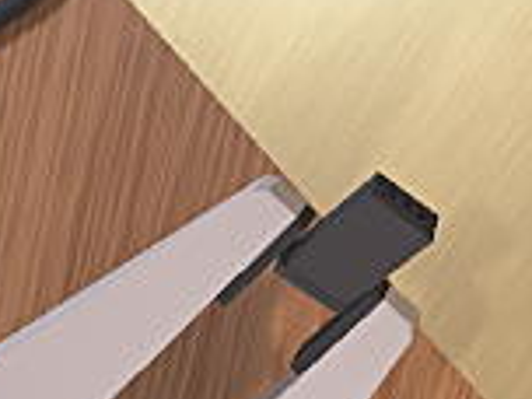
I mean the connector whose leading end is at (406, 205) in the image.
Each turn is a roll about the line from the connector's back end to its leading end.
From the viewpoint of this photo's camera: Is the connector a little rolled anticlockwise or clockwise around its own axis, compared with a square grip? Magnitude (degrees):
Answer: 13.2° anticlockwise
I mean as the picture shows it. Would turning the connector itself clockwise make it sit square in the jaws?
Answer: Yes
